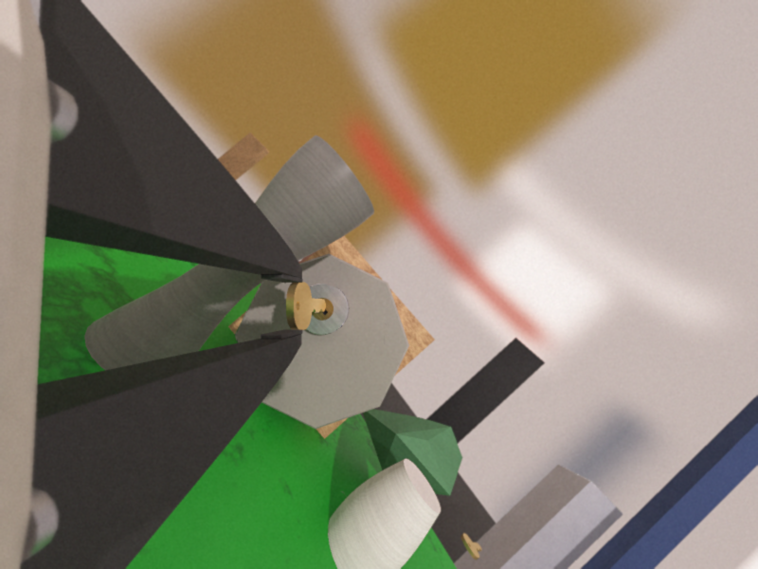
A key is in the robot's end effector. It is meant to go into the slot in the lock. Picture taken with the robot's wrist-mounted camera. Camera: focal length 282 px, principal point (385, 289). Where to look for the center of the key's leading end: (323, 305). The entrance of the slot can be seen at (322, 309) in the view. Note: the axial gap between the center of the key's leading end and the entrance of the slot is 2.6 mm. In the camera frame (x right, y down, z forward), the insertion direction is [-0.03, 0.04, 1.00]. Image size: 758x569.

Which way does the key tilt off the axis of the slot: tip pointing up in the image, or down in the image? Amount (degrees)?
Down, 1°
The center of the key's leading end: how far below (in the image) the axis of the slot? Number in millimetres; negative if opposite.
-2.1
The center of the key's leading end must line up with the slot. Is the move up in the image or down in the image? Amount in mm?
Down, 2.1 mm
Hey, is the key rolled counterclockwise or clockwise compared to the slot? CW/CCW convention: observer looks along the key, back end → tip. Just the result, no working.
Clockwise
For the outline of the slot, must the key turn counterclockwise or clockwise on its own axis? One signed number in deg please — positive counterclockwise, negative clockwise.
40
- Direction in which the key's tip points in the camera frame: [0.09, 0.05, 0.99]
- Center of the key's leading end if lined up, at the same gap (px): (321, 309)
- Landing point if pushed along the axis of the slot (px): (324, 305)
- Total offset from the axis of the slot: 2.5 mm
